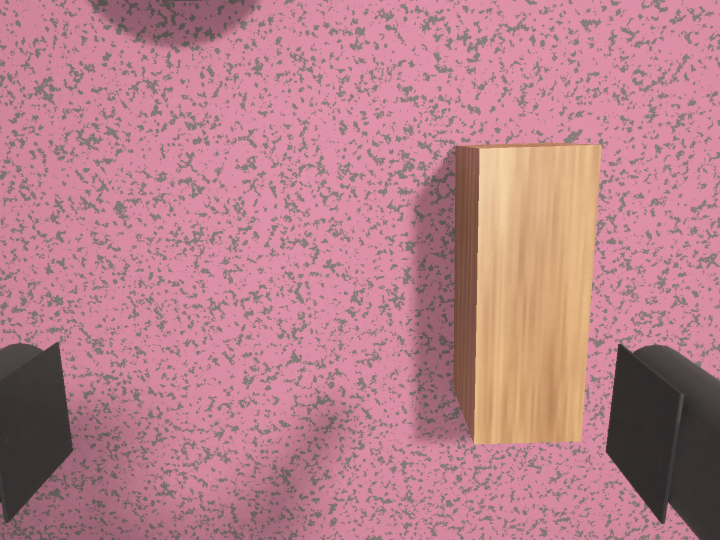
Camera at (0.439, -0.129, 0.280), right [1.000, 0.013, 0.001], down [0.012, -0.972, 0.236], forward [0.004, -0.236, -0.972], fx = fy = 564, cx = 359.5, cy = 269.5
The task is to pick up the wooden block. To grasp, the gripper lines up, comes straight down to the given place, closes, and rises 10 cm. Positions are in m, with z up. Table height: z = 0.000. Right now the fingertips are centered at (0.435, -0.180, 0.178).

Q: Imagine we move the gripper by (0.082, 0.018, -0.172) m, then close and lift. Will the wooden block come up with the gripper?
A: Yes.

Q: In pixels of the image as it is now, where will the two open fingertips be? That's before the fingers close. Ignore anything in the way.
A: (409, 203) and (630, 204)

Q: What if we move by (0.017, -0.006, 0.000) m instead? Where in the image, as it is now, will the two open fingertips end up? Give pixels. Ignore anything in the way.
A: (154, 428) and (692, 429)

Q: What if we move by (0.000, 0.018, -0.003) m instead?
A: (65, 304) and (614, 306)
